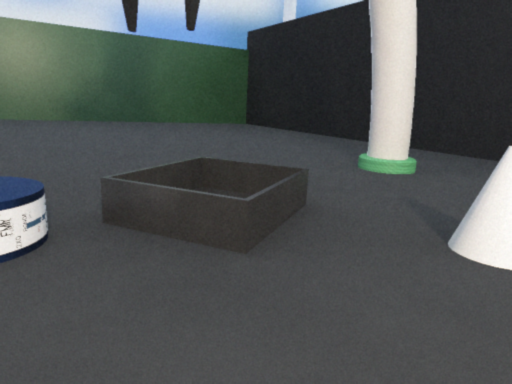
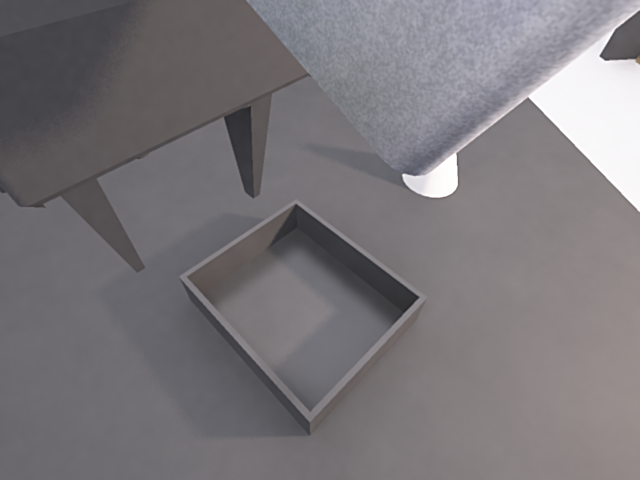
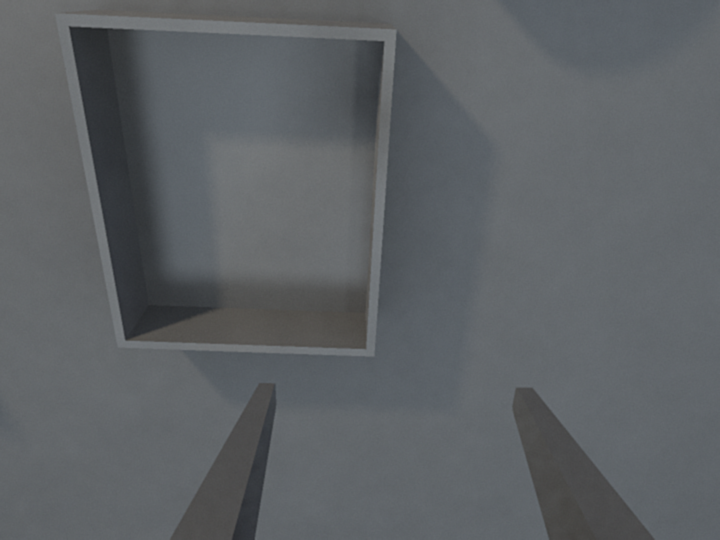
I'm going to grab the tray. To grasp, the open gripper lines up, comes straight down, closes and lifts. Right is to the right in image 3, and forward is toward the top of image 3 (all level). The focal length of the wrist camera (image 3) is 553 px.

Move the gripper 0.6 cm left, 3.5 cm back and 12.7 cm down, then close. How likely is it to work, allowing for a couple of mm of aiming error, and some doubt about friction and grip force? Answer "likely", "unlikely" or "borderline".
likely

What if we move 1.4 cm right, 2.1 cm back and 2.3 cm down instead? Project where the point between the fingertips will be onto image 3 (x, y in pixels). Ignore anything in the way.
(437, 398)

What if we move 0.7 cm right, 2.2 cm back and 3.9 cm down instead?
(406, 369)

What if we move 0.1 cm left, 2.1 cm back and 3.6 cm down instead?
(383, 371)

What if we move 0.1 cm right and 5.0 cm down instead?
(390, 288)

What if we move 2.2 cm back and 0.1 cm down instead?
(392, 462)

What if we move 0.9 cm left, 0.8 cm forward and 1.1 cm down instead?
(354, 338)

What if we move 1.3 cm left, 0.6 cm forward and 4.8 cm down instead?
(344, 275)
